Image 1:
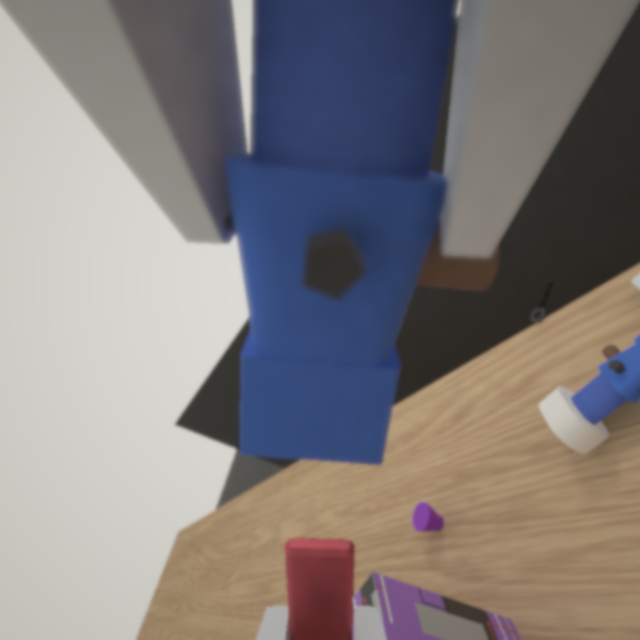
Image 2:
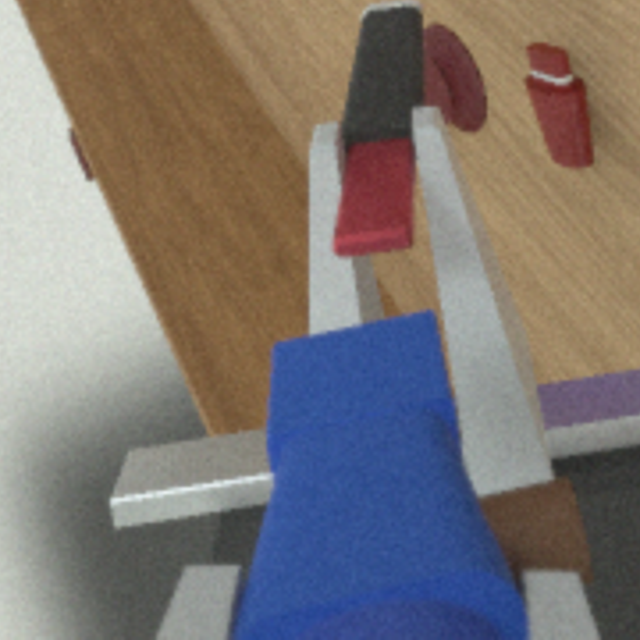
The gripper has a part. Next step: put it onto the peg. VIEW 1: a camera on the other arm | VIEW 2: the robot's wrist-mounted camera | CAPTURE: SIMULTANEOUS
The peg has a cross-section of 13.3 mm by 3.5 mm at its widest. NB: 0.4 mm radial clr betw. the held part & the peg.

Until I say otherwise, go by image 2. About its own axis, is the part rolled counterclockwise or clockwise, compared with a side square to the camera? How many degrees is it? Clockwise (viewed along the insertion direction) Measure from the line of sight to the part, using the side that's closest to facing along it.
6° counterclockwise
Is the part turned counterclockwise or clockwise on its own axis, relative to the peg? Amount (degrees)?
1° counterclockwise
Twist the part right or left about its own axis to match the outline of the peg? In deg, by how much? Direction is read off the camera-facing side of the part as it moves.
1° right
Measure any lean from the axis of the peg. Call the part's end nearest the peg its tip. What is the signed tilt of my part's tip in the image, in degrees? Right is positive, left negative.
-6°
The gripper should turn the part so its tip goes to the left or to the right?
So the tip goes to the right.
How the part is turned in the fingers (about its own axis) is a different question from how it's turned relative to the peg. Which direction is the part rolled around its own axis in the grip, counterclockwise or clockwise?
Counterclockwise
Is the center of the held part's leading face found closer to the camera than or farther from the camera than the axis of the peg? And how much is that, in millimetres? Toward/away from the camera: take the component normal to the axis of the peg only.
2.1 mm farther
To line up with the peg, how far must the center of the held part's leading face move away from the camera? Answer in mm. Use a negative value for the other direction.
-2.1
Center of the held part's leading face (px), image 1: [313, 433]
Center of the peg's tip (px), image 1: [319, 543]
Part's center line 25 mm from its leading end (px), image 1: [327, 290]
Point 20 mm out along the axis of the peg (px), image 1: [318, 458]
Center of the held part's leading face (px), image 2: [361, 366]
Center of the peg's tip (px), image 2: [373, 245]
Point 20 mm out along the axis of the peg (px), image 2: [366, 320]
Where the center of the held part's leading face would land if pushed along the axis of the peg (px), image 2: [370, 258]
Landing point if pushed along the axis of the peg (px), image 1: [315, 553]
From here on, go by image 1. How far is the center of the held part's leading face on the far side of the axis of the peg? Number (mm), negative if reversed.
-1.9
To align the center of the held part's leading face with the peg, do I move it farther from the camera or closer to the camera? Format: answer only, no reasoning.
Farther
